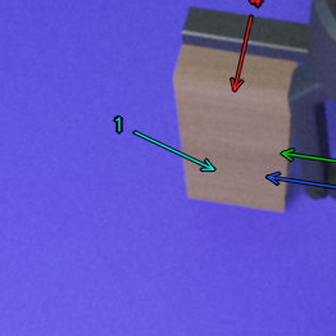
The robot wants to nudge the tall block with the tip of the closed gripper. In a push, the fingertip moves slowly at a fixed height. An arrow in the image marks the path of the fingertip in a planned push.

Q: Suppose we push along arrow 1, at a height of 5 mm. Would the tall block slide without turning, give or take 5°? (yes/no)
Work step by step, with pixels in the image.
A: The push goes from [134, 132] to [213, 169].
In the image, it goes mostly right.
The center of mass is at [237, 132]. Projected to the push's height, it's at [238, 182].
The push's line passes through the center of mass.
Pushing right, through the center of mass, slides it with almost no turn.
Answer: yes
